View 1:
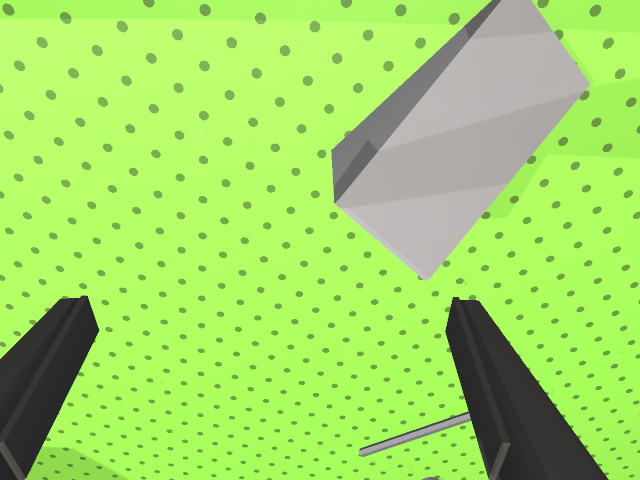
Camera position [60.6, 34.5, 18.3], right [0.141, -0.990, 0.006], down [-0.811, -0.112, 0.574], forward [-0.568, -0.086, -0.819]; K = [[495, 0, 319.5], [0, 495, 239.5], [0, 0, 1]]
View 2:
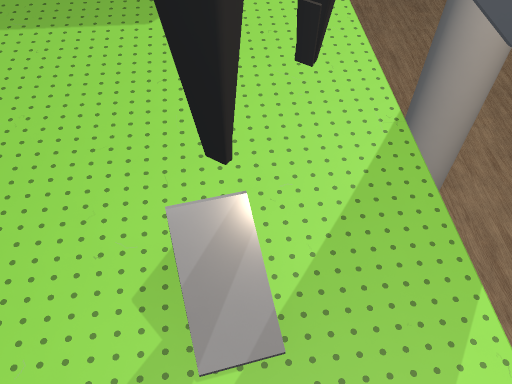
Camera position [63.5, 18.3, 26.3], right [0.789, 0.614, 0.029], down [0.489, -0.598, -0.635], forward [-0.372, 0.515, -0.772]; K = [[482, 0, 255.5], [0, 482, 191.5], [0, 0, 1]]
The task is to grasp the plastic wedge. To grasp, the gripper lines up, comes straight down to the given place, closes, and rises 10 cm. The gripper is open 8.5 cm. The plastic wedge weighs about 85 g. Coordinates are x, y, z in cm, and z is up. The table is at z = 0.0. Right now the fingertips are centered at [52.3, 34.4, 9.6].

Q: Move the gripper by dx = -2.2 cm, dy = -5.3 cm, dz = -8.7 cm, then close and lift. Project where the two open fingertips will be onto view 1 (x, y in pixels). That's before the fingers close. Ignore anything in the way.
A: [306, 218] and [508, 220]

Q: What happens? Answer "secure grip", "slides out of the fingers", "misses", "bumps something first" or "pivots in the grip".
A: slides out of the fingers
